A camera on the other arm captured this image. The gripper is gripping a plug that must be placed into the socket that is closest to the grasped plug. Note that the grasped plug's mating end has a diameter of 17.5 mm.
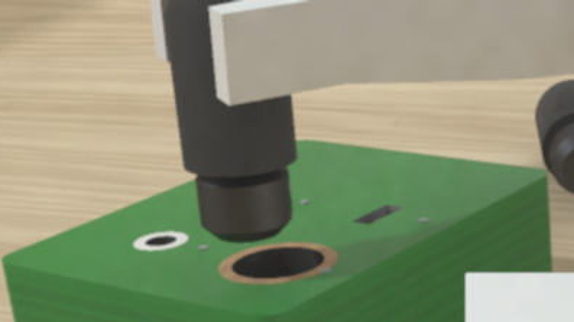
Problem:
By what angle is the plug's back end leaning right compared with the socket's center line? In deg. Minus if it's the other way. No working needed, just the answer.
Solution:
1
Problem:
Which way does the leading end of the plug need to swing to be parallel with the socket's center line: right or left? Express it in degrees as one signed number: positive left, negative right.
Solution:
-1
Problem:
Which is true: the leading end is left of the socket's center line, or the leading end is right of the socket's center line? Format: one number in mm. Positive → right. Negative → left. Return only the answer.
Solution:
-4.9
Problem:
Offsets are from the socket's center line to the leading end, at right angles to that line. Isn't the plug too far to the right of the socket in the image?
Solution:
No
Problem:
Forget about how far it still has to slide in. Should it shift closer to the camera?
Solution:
No
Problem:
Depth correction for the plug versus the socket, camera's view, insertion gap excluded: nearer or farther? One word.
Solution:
farther
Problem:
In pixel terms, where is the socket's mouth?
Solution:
(278, 262)
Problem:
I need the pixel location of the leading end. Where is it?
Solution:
(248, 232)
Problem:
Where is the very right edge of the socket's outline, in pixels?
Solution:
(324, 257)
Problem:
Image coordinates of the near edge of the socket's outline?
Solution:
(280, 278)
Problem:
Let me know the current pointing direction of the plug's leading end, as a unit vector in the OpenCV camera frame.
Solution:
[0.05, 0.91, 0.42]
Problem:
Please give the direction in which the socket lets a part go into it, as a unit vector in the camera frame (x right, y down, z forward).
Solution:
[0.07, 0.90, 0.43]
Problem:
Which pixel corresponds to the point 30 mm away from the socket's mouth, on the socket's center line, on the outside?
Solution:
(258, 111)
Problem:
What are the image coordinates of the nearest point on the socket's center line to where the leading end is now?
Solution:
(273, 223)
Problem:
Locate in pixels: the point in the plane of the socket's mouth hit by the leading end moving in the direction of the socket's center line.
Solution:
(254, 272)
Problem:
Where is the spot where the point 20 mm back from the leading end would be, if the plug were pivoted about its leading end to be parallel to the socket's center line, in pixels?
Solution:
(234, 129)
